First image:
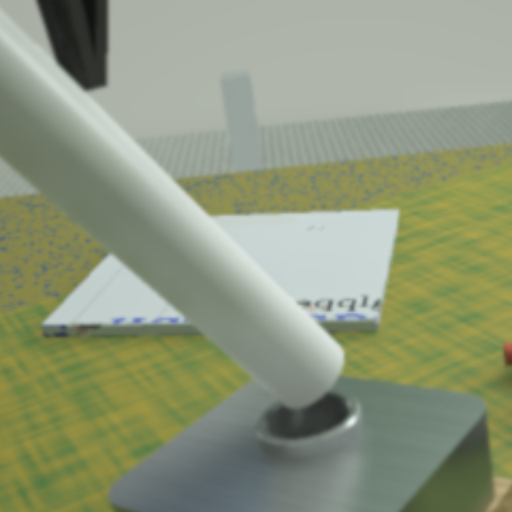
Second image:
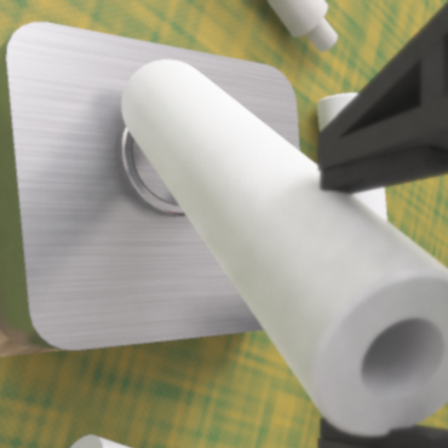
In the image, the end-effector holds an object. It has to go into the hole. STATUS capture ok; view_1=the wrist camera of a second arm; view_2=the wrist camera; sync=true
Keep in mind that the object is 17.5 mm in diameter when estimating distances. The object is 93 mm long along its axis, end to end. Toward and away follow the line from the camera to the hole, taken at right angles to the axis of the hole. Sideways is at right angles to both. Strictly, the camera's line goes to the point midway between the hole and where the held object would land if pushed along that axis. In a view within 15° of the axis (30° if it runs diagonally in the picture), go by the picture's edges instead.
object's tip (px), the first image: [311, 375]
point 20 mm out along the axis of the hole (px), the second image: [231, 138]
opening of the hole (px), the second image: [178, 157]
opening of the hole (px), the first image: [306, 414]
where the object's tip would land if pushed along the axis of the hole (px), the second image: [158, 113]
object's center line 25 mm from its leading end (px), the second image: [204, 145]
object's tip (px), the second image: [169, 108]
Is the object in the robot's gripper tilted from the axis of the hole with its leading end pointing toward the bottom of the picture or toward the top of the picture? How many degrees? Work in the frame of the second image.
19° up
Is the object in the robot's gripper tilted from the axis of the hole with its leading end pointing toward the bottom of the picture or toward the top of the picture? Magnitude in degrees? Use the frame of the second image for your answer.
19° up
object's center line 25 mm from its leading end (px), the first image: [234, 303]
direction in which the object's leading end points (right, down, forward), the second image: [-0.44, -0.47, 0.76]
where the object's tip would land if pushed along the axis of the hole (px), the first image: [315, 394]
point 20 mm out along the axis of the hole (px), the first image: [286, 329]
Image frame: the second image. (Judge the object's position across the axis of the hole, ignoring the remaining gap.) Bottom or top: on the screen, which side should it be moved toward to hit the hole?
bottom
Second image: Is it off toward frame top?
Yes
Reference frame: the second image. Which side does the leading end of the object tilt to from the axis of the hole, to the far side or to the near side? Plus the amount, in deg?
25° to the far side
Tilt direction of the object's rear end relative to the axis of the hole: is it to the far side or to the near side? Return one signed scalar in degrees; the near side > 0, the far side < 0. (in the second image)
25
